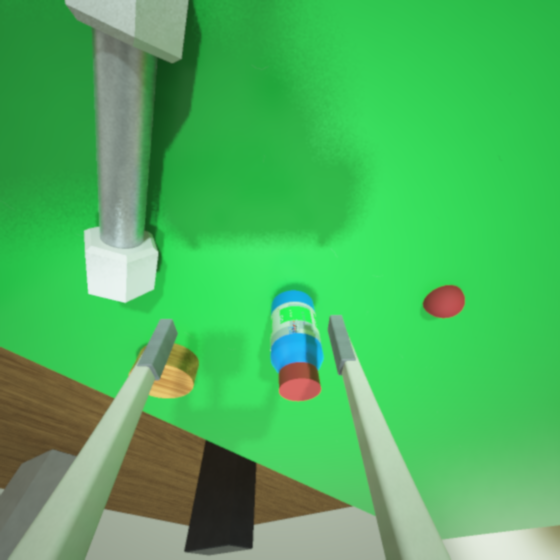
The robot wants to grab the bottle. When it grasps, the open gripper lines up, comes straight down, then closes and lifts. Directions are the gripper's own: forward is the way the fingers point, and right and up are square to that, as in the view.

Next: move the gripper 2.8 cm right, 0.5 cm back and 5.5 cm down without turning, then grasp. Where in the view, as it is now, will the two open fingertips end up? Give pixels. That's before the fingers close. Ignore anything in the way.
[237, 387] and [362, 383]

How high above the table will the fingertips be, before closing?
7.7 cm

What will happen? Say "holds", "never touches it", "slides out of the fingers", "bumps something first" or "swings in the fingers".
holds

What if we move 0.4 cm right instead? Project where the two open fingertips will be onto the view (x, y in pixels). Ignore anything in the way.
[183, 326] and [336, 322]

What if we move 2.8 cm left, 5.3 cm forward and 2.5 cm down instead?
[170, 298] and [277, 295]

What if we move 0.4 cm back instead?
[174, 331] and [329, 327]

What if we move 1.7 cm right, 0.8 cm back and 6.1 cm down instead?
[221, 397] and [345, 393]
